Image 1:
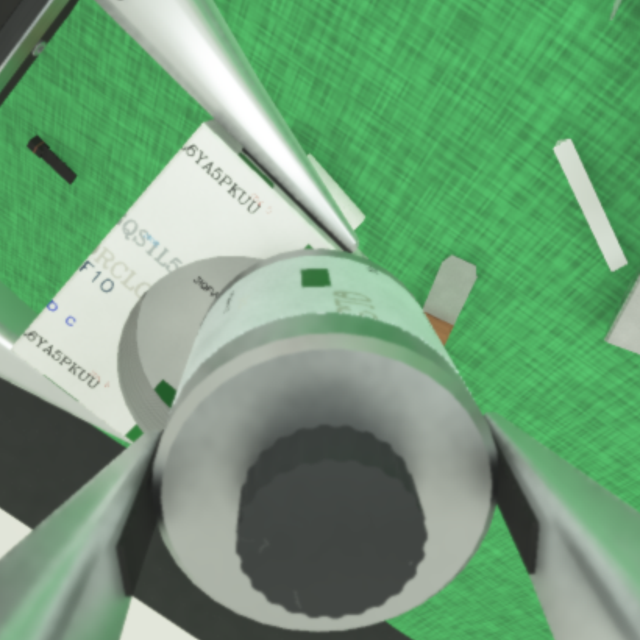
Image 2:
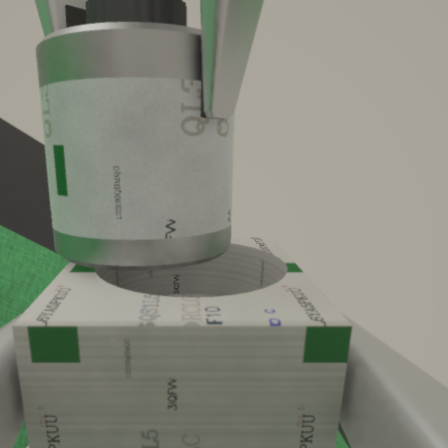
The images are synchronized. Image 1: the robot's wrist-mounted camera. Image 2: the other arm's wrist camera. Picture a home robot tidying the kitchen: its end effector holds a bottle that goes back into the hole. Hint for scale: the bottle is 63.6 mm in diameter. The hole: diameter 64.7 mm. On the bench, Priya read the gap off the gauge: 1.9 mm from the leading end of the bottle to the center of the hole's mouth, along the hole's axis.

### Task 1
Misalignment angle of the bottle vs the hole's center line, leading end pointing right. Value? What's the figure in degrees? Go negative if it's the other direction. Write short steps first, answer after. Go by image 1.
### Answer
Leading end at [315, 364]
50 mm back along its center line: [323, 457]
If it were straight, that would be at [318, 454]
The difference has a component of 5.8 px right
At about 4.94 px/mm, that's 5.8 / 4.94 = 1.2 mm
Its rear end leans asin(1.2 / 50) = 1° that way, so its leading end points left
Answer: -1

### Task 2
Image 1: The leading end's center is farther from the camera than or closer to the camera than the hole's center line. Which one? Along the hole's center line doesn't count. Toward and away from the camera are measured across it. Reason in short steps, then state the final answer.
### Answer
Image 1: leading end at [315, 364], hole at [237, 373]
Image 2: leading end at [144, 248], hole at [190, 262]
Let g be the gap along the axis, d the offset away from image 1's camera, and s the offset to the right in image 1
s ≈ 20.4 mm
In image 1 it looks -7.0 mm out along the axis: 0.39 g + 0.91 d - 0.13 s = -7.0
In image 2 it looks 5.4 mm out along the axis: 0.96 g + 0.18 d + 0.23 s = 5.4
Solving: g = 1.8 mm, d = -5.5 mm
Answer: closer

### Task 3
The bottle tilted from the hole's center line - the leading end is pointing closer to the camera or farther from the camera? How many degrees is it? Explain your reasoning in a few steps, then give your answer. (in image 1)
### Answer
If it were straight, the bottle would be seen about 21° from end-on
It's seen about 22° from end-on
Its rear end leans 22 - 21 = 1° farther from the camera, so its leading end points closer to the camera
Answer: 1 degree closer

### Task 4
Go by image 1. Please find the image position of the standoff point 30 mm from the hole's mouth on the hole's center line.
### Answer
[226, 422]

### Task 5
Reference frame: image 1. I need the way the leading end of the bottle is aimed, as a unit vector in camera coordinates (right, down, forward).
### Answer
[-0.05, -0.39, 0.92]

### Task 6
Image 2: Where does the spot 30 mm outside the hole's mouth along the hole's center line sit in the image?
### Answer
[191, 173]

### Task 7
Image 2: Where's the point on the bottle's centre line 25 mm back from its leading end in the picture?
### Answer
[142, 179]

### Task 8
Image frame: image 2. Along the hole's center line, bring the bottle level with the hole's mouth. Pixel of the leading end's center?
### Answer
[144, 252]

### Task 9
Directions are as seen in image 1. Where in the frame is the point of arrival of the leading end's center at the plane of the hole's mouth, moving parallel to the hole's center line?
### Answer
[314, 361]

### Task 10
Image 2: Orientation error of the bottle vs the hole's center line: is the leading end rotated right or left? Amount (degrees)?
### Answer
0 degrees
